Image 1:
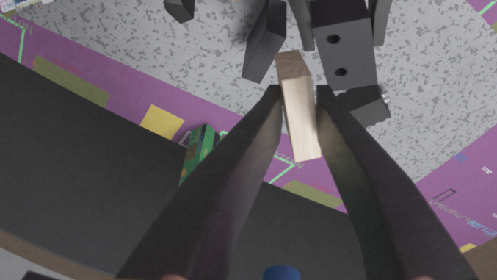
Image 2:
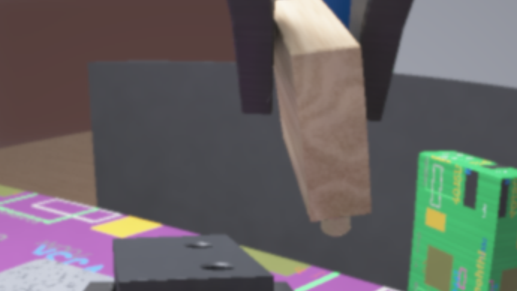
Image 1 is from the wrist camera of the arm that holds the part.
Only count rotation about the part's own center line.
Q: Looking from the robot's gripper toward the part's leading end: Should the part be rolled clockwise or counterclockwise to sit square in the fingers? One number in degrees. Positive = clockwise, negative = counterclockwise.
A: 7.7

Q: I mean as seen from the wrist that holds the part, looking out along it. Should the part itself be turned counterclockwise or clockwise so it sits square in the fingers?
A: clockwise
